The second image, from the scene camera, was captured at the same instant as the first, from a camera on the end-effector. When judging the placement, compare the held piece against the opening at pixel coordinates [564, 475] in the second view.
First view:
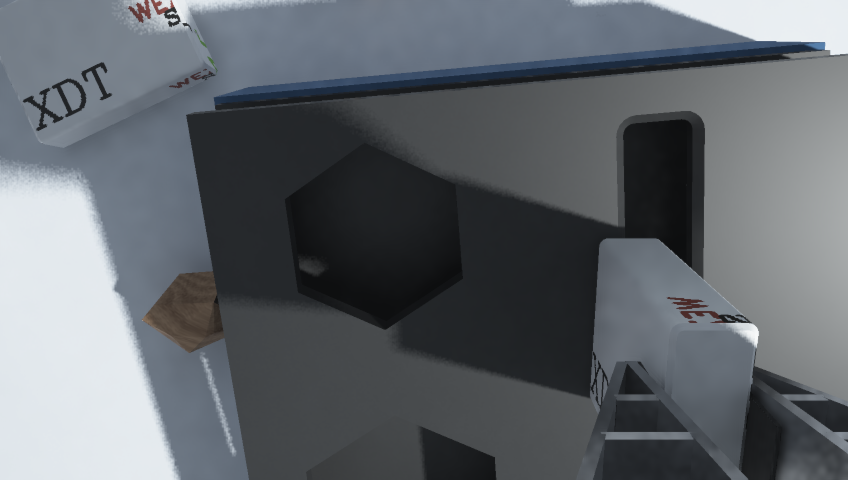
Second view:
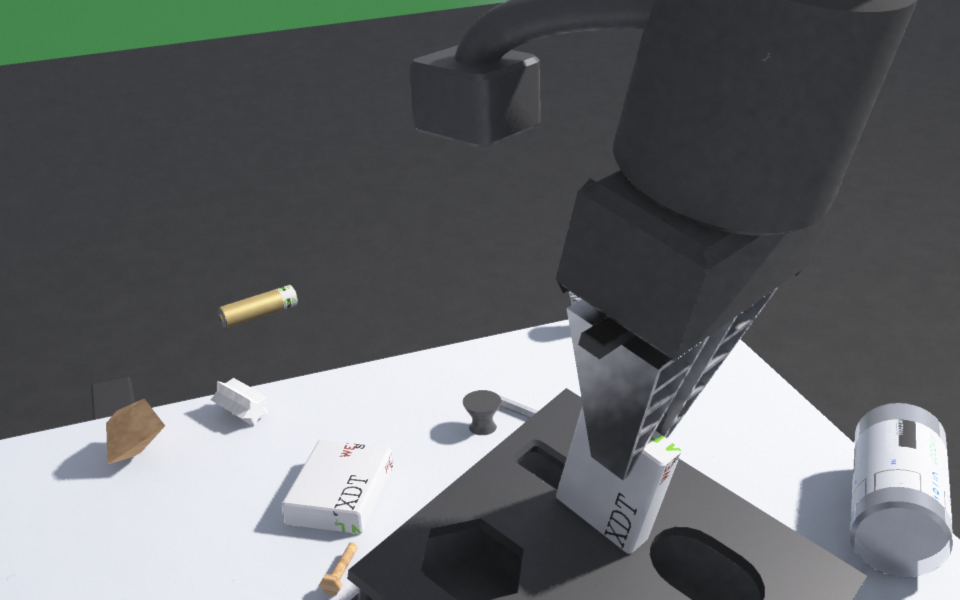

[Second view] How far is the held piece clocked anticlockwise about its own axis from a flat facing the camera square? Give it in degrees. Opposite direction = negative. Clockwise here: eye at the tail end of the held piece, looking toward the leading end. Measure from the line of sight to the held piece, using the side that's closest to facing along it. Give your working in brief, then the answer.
Across its leading end, its midline runs from (565, 490) to (637, 546)
Square to the camera, that would run from (557, 501) to (645, 534)
So it's rolled about 24° clockwise
=> -24
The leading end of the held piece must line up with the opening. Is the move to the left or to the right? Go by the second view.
Left
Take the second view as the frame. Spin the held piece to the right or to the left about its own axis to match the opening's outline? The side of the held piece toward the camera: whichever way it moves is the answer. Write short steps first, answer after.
Across its leading end, its midline runs from (565, 490) to (637, 546)
Matched to the opening, that would run from (563, 492) to (639, 544)
So it's rolled about 5° to the left
=> Right
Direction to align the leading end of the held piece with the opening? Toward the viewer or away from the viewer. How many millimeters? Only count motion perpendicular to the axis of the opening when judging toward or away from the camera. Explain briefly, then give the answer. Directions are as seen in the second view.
The second view: leading end at (600, 517), opening at (564, 475)
The first view: leading end at (624, 321), opening at (660, 215)
Let g be the gap along the axis, d the offset away from the second view's camera, and s the offset to the right in the second view
s ≈ 19.9 mm
In the second view it looks -12.2 mm out along the axis: 0.71 g + 0.71 d - 0.02 s = -12.2
In the first view it looks 24.1 mm across the axis (down is positive): -0.89 d + 0.46 s = 24.1
Solving: g = 0.2 mm, d = -16.8 mm
=> Away, 16.8 mm
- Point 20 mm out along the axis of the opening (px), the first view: (691, 238)
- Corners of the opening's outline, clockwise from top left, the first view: (625, 125), (695, 119), (694, 299), (628, 304)
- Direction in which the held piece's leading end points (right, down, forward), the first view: [0.00, -0.27, 0.96]
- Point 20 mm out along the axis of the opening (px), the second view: (574, 442)
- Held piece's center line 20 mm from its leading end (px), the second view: (611, 485)
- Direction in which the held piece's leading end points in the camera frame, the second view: [-0.16, 0.78, 0.61]
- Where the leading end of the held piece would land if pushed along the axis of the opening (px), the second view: (600, 518)
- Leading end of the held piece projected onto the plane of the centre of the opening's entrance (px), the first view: (623, 320)
